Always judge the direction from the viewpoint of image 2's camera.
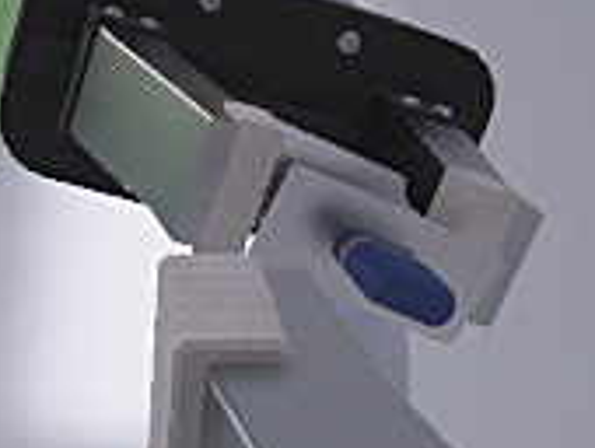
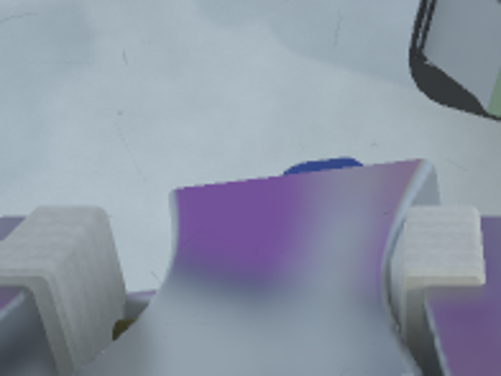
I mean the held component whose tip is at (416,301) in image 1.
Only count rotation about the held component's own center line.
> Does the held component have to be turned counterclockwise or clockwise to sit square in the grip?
Clockwise
